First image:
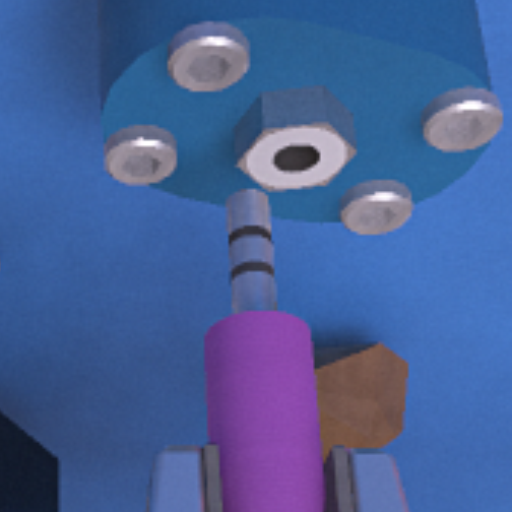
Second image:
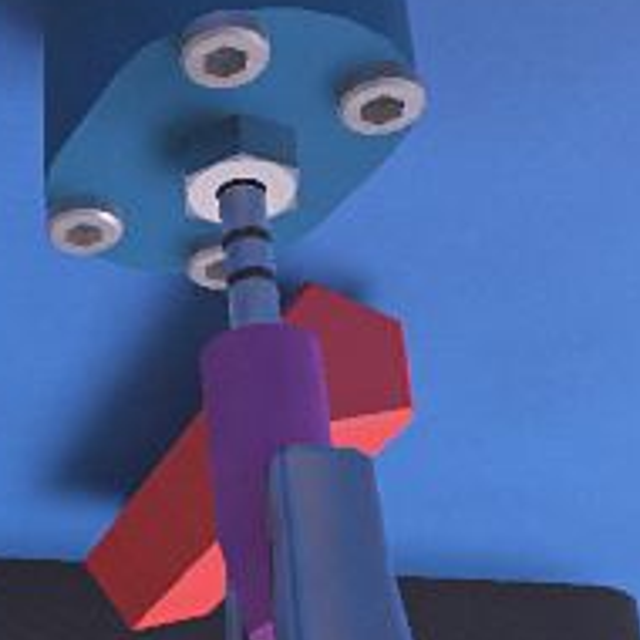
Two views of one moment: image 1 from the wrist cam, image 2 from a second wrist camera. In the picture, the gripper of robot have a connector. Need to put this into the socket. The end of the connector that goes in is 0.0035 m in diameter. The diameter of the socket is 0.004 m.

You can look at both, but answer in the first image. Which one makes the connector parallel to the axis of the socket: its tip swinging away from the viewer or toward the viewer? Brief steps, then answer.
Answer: Tip at x=246, y=197
20 mm back along its center line: x=261, y=405
If it were straight, that would be at x=263, y=409
The difference has a component of 4.2 px toward the viewer
At about 5.88 px/mm, that's 4.2 / 5.88 = 0.7 mm
Its back end leans asin(0.7 / 20) = 2° that way, so its tip points away from the viewer
Final answer: toward

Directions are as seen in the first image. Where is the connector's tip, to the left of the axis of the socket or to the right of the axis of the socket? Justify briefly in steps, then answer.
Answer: Tip at x=246, y=197, socket at x=296, y=158
Gap along the axis ≈ 3.3 mm
Pushed straight in, it lands at x=244, y=165
Its miss has a component of 52.4 px to the left
Scale that way ≈ 12.1 px/mm
Offset = 52.4 / 12.1 = 4.3 mm
Final answer: left
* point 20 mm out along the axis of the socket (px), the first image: x=317, y=366
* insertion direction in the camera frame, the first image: [0.02, -0.89, 0.46]
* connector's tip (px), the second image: x=240, y=194
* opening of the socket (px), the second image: x=241, y=192
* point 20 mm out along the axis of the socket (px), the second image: x=256, y=417
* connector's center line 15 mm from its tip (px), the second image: x=260, y=366
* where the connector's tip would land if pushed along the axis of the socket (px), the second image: x=238, y=158

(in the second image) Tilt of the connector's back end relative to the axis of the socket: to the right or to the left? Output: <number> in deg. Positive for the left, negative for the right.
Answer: -2

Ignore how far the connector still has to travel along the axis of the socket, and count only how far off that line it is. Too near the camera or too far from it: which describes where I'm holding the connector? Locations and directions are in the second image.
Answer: Too near the camera.
